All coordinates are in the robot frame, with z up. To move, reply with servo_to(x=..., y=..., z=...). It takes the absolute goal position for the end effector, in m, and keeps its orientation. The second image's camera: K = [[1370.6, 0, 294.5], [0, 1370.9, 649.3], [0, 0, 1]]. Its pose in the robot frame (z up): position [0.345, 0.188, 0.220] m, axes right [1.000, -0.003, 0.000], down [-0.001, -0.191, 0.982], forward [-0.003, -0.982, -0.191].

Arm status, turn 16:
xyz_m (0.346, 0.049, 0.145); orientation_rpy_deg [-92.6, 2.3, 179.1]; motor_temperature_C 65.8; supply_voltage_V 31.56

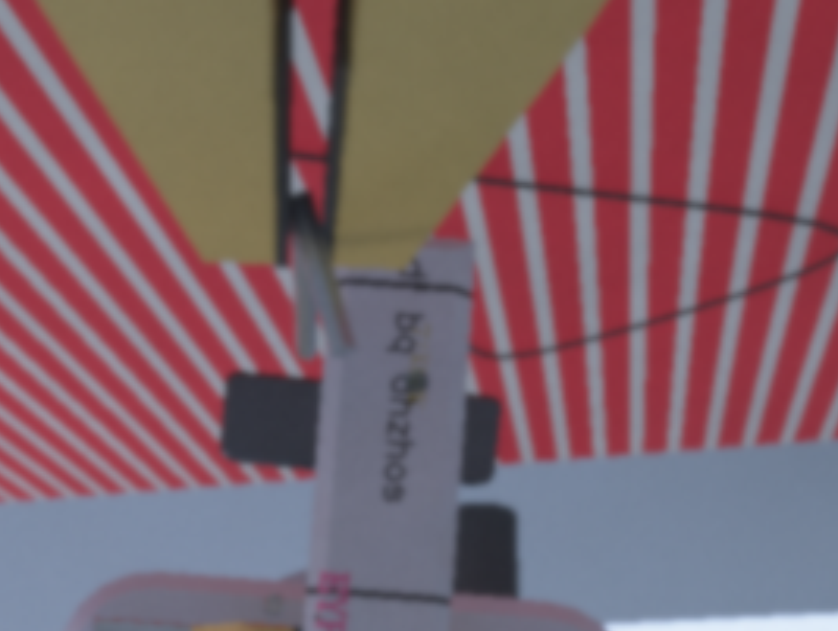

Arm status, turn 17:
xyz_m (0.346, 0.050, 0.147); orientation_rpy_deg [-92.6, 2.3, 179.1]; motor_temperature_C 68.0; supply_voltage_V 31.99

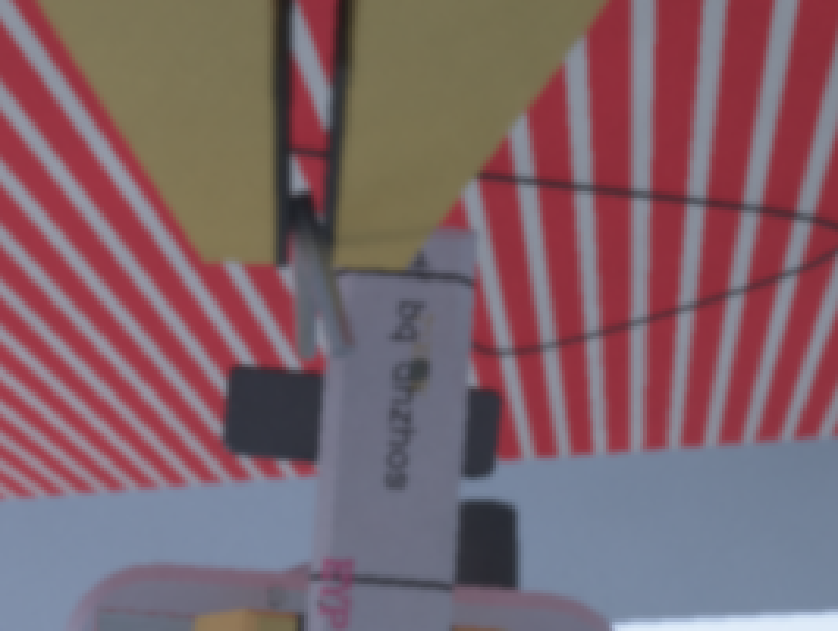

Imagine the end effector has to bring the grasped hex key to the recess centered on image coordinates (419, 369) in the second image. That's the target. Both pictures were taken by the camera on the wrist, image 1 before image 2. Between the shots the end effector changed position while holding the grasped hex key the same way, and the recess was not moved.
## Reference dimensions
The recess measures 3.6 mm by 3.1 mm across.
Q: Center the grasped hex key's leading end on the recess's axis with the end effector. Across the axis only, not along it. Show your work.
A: Now at (0.346, 0.050, 0.147)
Move by (0.015, 0.000, 0.002)
x: 0.346 + 0.015 = 0.361
y: 0.050 + 0.000 = 0.050
z: 0.147 + 0.002 = 0.149
So: servo_to(x=0.361, y=0.050, z=0.149)
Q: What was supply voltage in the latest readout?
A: 31.99 V
